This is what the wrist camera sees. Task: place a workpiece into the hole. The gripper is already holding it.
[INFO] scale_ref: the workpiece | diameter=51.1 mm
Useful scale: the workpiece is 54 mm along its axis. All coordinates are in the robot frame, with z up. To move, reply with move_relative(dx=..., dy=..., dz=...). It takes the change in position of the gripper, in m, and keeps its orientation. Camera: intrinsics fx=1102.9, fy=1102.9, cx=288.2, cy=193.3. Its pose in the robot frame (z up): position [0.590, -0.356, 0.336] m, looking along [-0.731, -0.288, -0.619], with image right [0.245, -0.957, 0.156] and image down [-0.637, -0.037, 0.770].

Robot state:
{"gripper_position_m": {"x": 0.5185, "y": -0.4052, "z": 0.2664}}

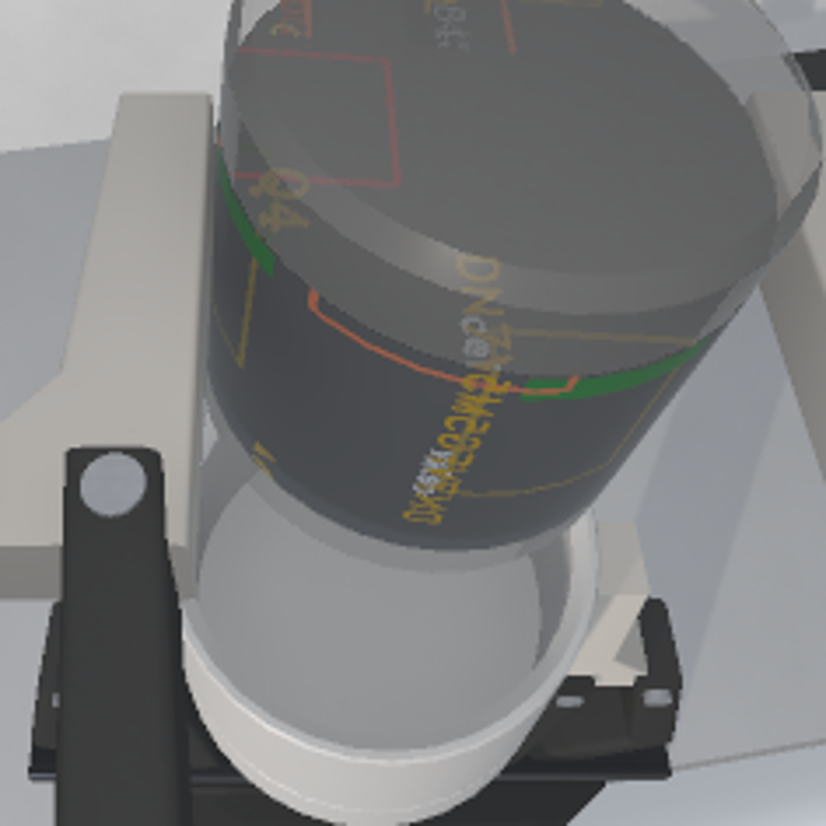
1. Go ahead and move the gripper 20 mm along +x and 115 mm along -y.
move_relative(dx=0.0200, dy=-0.1150, dz=0.0000)

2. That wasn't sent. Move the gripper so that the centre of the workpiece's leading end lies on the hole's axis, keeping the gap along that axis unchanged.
move_relative(dx=-0.0008, dy=0.0033, dz=0.0064)
